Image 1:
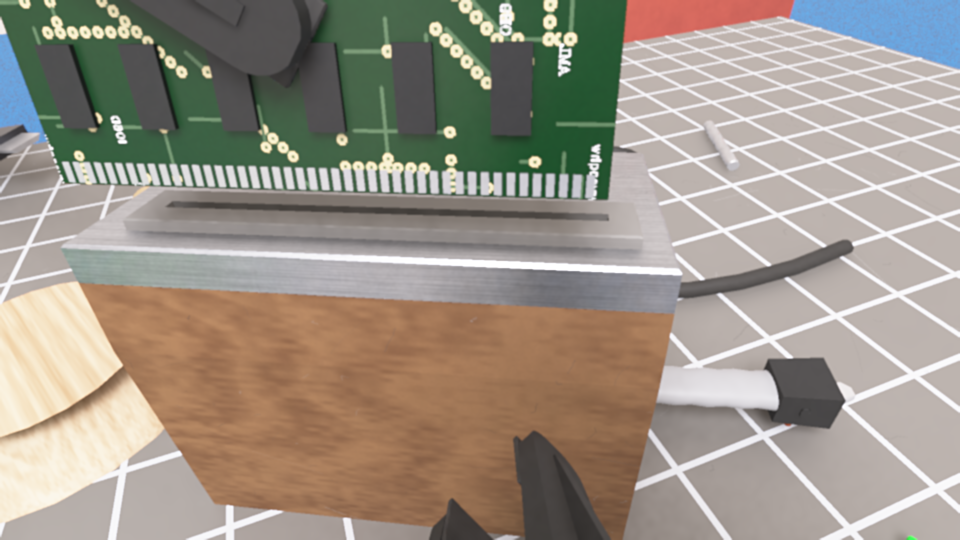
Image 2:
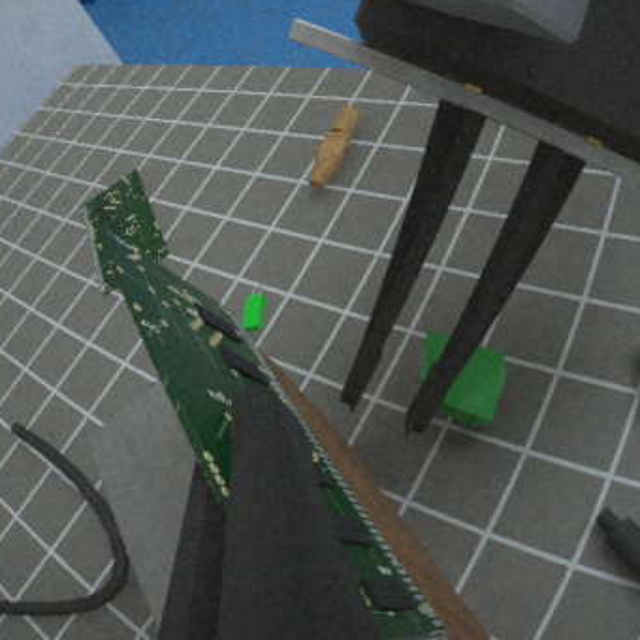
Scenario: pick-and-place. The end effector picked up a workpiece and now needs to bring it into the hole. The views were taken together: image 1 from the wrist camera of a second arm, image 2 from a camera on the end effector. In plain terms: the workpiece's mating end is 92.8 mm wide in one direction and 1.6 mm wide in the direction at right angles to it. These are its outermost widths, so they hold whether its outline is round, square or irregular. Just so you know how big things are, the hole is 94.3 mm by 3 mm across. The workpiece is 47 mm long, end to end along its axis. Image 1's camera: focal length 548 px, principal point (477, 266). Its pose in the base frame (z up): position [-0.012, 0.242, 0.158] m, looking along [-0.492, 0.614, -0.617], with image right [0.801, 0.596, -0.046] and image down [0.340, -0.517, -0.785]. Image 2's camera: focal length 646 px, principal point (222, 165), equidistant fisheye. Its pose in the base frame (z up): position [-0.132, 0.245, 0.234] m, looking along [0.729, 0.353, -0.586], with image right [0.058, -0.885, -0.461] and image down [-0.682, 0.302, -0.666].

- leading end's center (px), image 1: (319, 190)
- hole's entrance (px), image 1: (376, 210)
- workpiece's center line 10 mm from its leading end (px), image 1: (309, 129)
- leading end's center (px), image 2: (320, 451)
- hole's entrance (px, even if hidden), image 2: (273, 513)
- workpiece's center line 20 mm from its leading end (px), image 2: (265, 428)
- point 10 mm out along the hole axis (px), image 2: (251, 504)
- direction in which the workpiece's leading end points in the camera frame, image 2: [0.61, 0.54, 0.58]
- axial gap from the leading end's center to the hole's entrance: 13.8 mm
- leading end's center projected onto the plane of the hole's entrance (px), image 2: (346, 467)
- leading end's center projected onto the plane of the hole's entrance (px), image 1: (333, 261)
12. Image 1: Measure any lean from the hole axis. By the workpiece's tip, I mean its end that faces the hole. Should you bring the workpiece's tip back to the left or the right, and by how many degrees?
The right, 2°
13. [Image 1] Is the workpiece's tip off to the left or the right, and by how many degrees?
The left, 2°
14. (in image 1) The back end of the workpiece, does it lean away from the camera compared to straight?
Yes
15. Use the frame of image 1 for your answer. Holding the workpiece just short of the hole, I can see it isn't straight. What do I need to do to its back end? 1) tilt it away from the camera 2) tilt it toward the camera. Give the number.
2
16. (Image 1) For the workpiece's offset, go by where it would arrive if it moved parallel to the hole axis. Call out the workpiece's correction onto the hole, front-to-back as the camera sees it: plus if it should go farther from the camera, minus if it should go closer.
+17.8 mm
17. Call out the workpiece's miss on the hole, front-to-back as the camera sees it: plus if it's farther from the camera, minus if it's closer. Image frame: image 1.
-17.8 mm
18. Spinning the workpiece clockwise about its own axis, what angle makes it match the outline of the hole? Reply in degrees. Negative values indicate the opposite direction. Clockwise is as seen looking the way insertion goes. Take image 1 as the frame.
0
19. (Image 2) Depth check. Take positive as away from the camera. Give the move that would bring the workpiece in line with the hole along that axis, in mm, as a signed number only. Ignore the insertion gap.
+11.1
